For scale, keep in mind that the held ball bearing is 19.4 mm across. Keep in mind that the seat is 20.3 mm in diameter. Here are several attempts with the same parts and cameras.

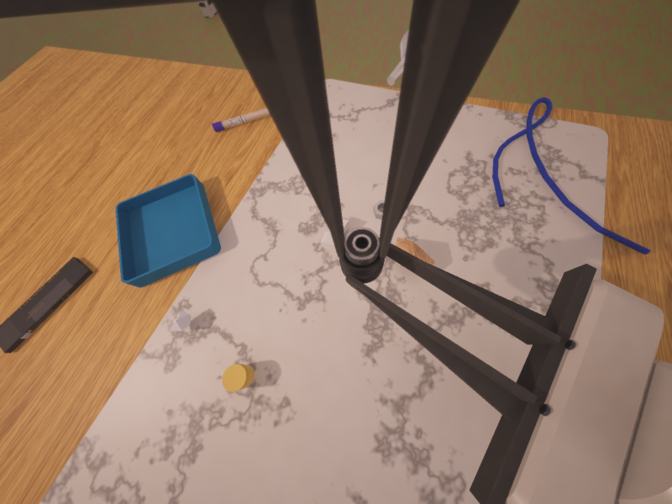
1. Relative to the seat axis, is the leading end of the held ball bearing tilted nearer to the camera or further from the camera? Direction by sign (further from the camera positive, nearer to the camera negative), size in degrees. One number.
0

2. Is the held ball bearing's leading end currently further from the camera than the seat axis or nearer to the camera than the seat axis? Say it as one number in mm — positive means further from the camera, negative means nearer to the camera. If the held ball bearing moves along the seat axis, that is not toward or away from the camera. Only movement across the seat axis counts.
0.0

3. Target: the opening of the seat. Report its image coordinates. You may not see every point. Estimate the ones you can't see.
(361, 249)

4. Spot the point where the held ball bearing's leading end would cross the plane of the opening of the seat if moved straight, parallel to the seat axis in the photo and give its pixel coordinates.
(361, 249)

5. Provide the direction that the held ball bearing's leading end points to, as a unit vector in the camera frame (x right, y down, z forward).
[0.08, 0.38, 0.92]

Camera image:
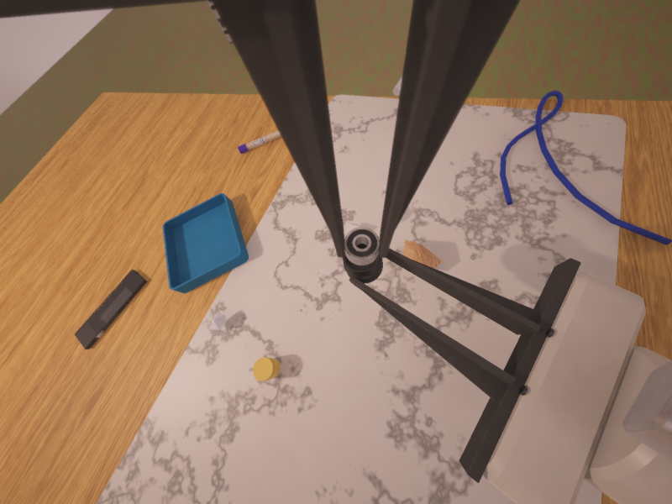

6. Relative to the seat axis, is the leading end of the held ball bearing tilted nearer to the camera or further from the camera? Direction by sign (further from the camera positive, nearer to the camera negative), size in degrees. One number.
+2

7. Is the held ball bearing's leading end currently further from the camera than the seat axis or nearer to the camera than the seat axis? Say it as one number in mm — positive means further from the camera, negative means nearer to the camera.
-7.2

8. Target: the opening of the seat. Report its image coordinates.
(360, 254)

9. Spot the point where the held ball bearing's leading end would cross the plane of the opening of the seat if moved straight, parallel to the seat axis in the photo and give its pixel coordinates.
(365, 263)

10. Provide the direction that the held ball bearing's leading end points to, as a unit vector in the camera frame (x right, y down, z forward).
[0.08, 0.38, 0.92]

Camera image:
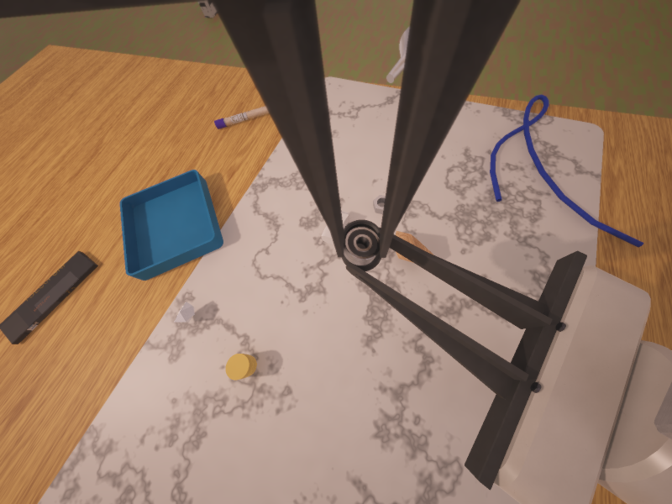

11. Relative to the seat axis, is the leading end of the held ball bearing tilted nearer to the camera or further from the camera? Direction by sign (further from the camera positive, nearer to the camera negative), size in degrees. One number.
-1

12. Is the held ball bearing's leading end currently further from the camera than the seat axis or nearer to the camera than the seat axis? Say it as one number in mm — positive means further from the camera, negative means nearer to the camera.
-8.8

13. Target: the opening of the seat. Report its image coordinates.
(361, 237)

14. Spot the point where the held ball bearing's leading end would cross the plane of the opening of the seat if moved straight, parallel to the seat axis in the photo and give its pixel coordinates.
(359, 251)

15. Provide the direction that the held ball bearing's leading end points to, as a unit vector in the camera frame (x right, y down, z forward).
[-0.11, 0.38, 0.92]

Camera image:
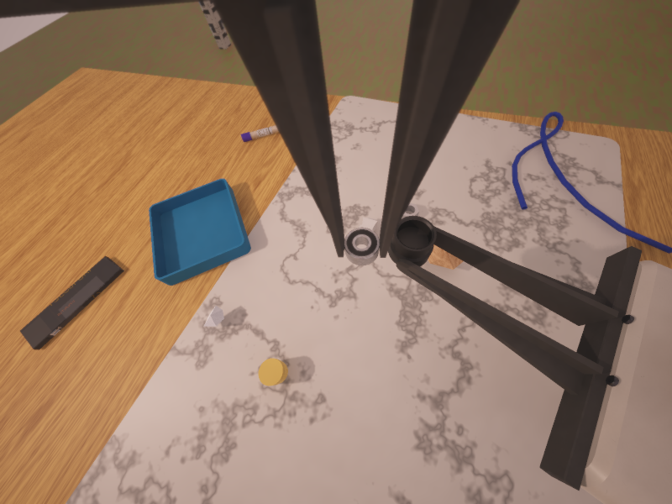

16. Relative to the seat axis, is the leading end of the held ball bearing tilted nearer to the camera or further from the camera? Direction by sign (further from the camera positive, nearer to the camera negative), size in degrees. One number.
+1

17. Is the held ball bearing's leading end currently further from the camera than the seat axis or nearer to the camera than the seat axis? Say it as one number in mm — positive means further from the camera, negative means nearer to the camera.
-21.0

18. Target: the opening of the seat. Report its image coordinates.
(415, 232)

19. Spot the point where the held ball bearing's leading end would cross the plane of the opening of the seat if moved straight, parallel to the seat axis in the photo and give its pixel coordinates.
(361, 253)

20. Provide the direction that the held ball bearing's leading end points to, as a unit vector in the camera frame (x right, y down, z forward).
[0.08, 0.43, 0.90]

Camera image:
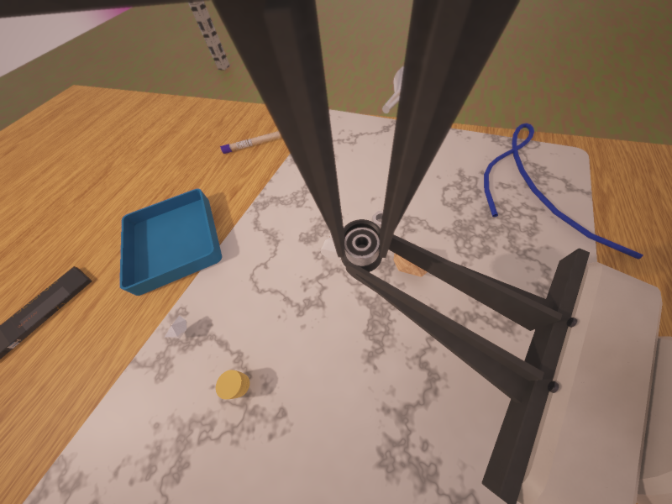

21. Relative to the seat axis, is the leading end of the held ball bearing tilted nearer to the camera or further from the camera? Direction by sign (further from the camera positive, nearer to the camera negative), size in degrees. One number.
+2

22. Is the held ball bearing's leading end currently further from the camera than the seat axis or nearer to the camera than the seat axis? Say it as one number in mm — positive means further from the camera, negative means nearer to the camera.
-10.1

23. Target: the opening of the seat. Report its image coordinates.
(361, 236)

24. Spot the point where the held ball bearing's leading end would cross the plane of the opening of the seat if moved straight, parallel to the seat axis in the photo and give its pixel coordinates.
(362, 250)

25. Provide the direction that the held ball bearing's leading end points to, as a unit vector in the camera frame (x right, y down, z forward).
[0.10, 0.46, 0.88]

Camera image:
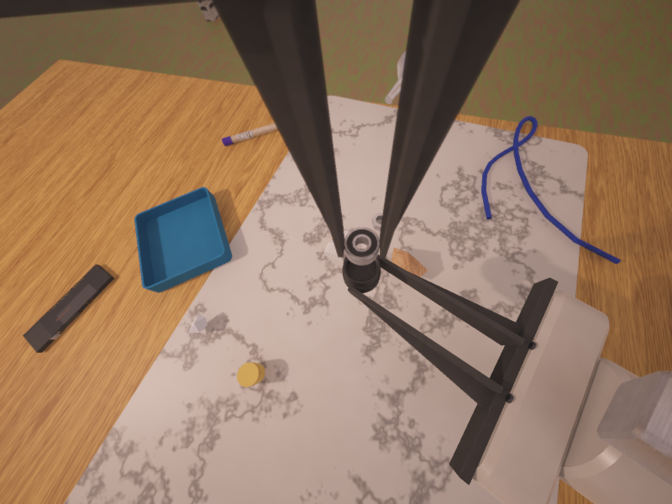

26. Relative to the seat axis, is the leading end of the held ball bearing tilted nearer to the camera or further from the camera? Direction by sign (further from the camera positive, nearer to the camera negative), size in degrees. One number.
0

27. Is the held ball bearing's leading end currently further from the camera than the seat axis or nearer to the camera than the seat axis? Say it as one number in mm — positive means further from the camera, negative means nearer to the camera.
-0.3

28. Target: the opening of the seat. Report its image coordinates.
(361, 265)

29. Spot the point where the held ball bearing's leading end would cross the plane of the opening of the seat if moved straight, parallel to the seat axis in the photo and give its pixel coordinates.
(361, 265)

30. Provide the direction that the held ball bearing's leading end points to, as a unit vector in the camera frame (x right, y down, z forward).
[0.07, 0.37, 0.92]

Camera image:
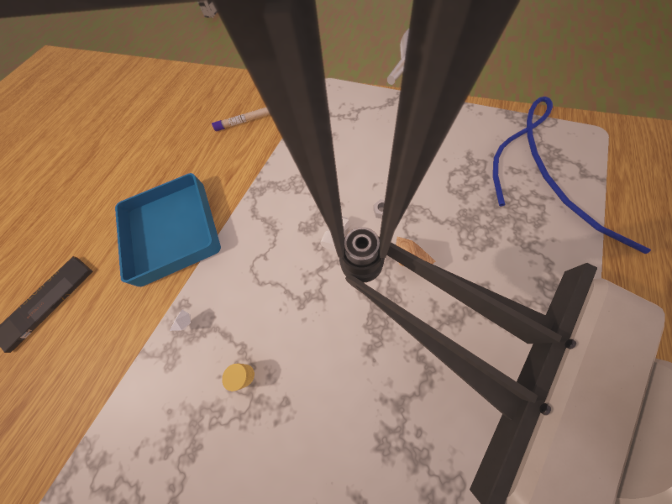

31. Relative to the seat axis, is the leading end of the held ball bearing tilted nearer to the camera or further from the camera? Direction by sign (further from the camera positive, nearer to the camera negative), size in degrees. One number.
0

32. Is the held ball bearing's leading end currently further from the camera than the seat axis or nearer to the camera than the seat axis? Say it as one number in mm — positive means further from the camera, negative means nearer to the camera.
-0.4

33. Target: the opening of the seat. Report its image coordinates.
(361, 248)

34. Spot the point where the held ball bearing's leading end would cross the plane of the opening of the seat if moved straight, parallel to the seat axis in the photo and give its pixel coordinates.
(361, 249)

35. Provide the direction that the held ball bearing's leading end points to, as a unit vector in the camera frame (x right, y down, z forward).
[0.08, 0.37, 0.93]

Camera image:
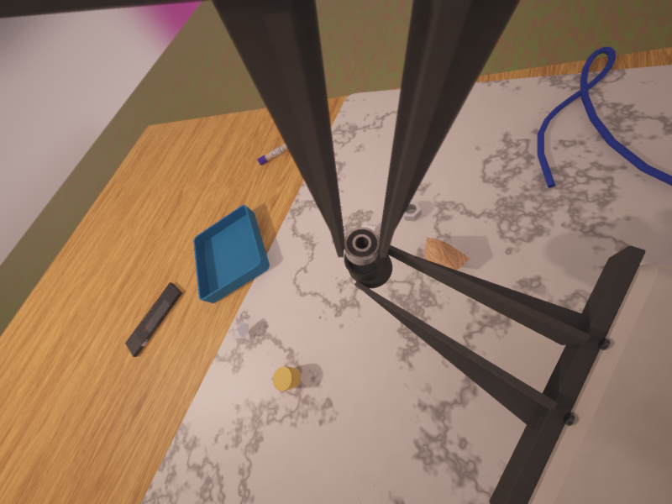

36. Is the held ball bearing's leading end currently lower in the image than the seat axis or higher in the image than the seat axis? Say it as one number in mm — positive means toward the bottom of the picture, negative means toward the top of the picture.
-0.2

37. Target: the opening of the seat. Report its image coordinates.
(363, 256)

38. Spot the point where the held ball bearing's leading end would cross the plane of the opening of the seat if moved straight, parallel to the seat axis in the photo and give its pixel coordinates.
(366, 255)

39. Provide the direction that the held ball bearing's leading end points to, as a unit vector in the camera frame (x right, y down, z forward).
[0.08, 0.38, 0.92]
